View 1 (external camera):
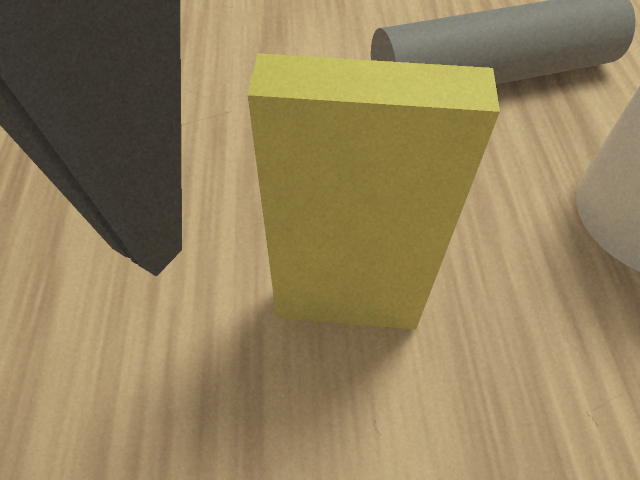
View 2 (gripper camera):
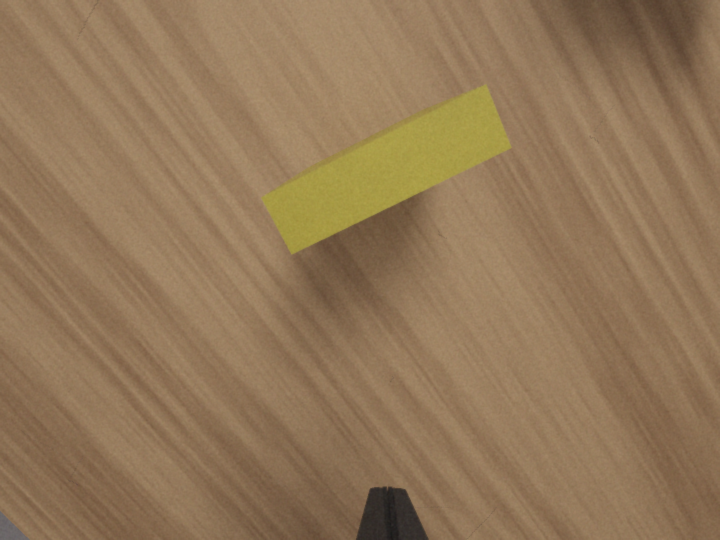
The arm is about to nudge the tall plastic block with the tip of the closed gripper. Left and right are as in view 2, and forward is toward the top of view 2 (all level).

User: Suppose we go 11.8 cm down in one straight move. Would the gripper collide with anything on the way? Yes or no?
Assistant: No
